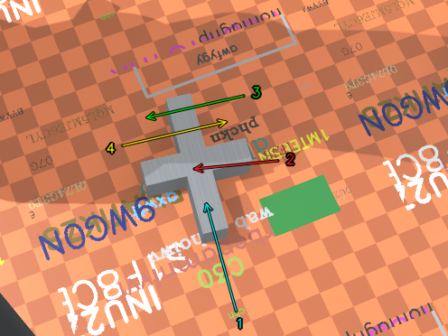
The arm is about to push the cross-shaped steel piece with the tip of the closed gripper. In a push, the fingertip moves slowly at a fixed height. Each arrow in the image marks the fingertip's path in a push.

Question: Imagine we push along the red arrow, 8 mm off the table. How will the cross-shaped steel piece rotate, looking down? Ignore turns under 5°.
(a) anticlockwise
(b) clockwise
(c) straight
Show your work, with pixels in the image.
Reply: The push goes from [277, 160] to [194, 168].
In the image, it goes mostly left.
The center of mass is at [195, 167].
The push's line passes through the center of mass.
Pushing left, through the center of mass, slides it with almost no turn.
Answer: c
